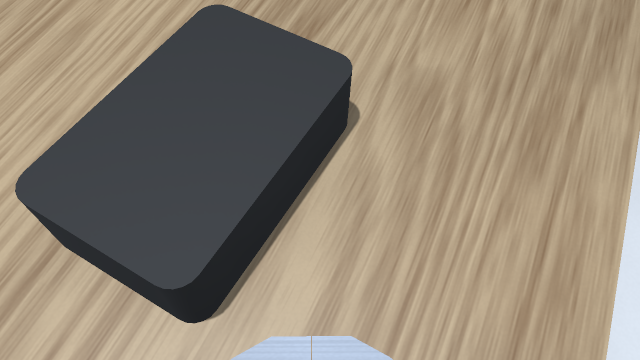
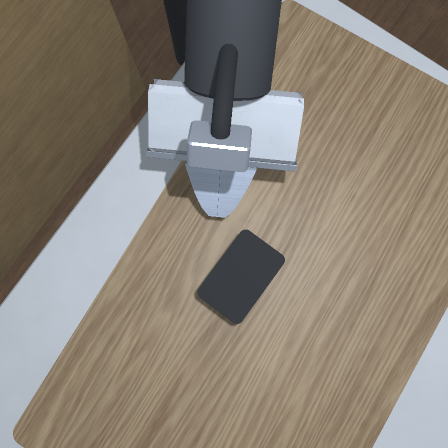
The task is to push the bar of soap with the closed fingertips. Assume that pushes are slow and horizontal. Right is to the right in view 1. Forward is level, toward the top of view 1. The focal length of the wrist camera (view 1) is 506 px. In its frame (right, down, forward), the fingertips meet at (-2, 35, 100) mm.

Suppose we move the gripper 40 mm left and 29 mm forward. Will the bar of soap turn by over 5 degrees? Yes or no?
Yes

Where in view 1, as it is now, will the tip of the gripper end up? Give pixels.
(136, 226)

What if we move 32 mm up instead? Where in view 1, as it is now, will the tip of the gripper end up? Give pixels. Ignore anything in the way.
(311, 304)

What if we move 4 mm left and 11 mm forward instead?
(292, 303)

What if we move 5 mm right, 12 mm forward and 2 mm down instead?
(333, 304)

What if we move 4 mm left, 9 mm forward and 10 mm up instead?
(290, 296)
